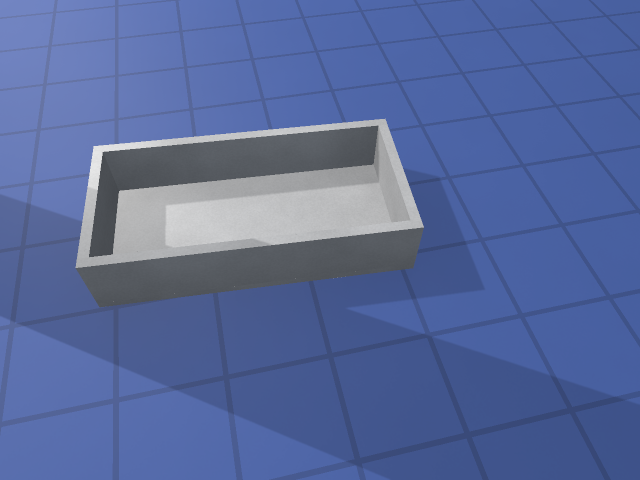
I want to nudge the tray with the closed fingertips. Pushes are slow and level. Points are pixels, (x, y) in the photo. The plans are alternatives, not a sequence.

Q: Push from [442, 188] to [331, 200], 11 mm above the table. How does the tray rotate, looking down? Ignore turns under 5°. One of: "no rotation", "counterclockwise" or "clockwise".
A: no rotation

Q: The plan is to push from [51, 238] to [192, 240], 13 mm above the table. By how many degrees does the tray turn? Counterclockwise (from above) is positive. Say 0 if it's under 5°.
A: 12

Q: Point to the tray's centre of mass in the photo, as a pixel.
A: [252, 212]

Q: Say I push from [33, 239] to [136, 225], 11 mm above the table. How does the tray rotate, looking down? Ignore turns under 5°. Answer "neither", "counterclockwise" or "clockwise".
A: neither

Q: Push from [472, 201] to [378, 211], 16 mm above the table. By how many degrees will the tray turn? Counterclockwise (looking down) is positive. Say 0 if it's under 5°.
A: 0

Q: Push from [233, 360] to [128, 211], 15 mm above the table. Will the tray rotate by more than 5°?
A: Yes
